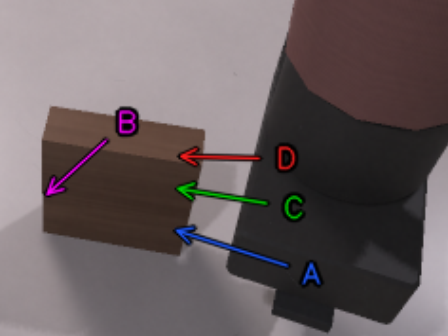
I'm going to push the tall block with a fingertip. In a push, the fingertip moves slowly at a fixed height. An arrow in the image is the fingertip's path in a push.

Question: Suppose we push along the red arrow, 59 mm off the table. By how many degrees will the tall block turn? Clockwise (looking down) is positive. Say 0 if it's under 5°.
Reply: 0
